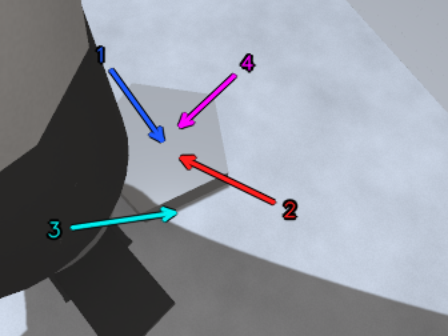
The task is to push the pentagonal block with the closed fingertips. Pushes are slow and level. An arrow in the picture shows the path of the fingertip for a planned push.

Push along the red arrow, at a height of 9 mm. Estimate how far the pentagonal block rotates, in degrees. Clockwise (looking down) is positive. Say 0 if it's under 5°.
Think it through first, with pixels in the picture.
The push goes from (273, 202) to (182, 157).
In the picture, it goes mostly left.
The center of mass is at (161, 146).
The push's line passes through the center of mass.
Pushing left, through the center of mass, slides it with almost no turn.
Answer: 0
